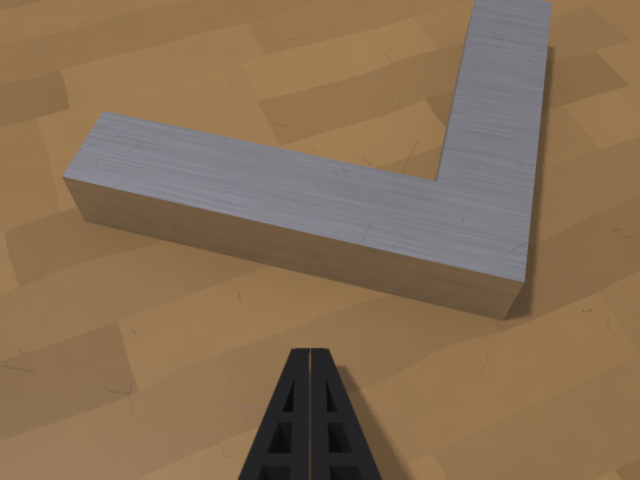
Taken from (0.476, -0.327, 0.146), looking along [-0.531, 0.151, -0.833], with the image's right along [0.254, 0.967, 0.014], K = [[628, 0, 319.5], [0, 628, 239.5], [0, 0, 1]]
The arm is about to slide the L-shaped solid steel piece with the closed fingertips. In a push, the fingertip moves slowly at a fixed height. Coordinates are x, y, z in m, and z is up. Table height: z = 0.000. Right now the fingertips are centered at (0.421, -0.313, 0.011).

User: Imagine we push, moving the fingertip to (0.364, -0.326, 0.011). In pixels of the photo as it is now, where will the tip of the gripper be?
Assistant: (214, 181)

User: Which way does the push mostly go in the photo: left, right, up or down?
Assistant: up

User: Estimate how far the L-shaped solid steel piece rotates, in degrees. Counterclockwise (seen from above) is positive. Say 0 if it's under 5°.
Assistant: -14
